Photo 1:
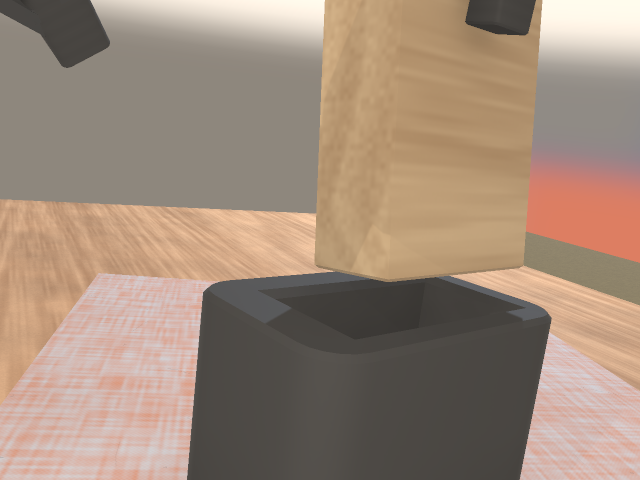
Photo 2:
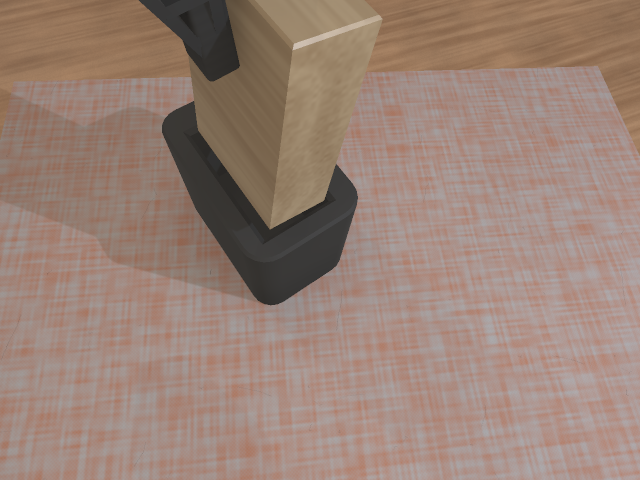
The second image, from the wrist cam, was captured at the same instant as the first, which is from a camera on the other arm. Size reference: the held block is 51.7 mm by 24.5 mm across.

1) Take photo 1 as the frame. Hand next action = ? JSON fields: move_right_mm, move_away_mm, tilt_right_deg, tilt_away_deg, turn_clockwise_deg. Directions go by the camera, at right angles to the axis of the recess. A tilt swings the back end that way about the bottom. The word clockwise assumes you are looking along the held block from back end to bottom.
{"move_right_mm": -5.1, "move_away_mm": -3.2, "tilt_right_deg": 5, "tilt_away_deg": -4, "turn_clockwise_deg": 0}
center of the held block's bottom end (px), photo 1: (423, 268)
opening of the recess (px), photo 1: (398, 299)
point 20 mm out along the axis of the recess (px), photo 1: (409, 221)
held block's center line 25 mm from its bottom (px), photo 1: (429, 168)
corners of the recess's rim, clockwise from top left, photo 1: (268, 291), (426, 275), (515, 306), (355, 335)
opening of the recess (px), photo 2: (257, 165)
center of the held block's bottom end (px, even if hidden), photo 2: (259, 165)
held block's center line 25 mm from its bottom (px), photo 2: (262, 120)
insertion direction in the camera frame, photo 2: [-0.07, 0.39, 0.92]
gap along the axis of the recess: 8.4 mm
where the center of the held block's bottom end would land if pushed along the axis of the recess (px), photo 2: (261, 177)
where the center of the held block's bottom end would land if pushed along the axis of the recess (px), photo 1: (418, 299)

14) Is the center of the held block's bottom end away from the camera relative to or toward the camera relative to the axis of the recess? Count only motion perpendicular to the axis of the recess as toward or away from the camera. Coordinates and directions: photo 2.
toward

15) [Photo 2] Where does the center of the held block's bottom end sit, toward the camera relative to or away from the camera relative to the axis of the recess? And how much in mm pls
toward, 6.0 mm

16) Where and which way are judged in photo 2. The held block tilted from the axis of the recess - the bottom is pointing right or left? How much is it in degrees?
left, 6 degrees

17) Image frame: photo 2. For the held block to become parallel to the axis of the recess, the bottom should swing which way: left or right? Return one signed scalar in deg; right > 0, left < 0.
6

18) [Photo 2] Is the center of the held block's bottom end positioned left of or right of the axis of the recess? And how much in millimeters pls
right, 0.8 mm
